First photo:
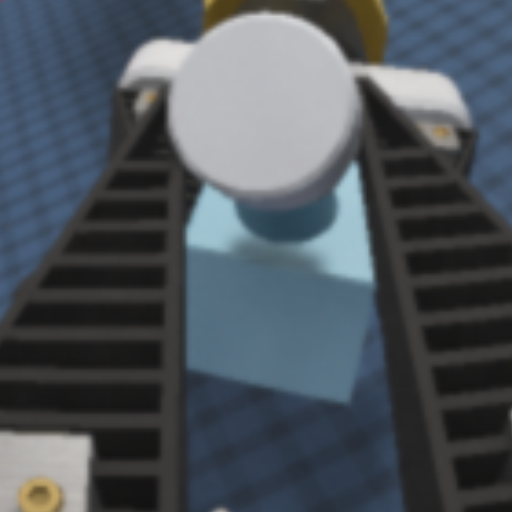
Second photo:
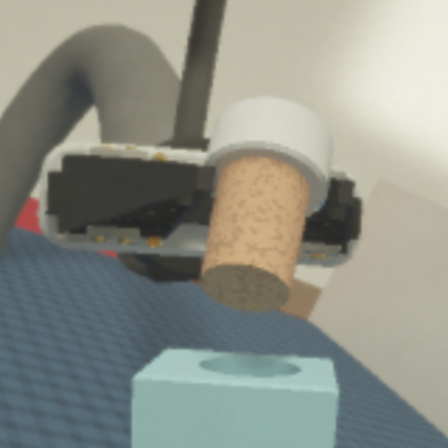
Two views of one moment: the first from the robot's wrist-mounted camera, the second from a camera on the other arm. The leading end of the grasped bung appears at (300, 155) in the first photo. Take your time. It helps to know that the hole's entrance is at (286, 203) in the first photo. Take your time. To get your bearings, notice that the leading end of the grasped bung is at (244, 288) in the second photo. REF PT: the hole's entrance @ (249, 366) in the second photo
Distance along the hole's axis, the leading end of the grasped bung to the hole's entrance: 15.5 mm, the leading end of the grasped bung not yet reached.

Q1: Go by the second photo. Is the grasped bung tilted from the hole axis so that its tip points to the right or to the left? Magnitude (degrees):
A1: Left, 6.9°
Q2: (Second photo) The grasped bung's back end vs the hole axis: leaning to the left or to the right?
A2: Right
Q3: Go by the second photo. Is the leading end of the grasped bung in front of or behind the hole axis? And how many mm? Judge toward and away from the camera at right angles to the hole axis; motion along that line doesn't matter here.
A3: Behind, 1 mm
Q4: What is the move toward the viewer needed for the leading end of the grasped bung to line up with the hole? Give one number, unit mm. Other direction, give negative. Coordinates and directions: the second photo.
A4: 1
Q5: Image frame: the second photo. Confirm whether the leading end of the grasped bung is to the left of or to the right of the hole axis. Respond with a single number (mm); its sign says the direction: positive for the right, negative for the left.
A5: -2
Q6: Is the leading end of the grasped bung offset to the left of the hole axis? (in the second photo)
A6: Yes
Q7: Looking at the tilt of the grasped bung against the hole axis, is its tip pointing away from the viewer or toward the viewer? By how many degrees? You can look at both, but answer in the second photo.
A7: Toward, 35.0°
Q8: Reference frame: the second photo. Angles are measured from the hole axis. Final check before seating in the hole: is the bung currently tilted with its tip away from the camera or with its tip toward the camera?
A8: It is tilted with its tip 35.0° toward the camera.
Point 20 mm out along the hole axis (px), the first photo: (292, 132)
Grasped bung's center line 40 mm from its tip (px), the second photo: (272, 142)
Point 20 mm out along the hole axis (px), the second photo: (255, 267)
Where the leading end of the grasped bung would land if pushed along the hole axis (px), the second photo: (241, 364)
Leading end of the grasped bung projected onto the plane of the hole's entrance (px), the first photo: (295, 209)
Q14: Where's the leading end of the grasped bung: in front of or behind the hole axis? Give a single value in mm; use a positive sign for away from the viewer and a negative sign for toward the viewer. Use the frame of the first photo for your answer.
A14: -1
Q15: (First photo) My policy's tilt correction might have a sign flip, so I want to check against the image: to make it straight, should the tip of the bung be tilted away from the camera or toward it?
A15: The tip should be tilted toward the camera.
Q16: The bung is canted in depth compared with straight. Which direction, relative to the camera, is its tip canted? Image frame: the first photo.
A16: Away from the camera
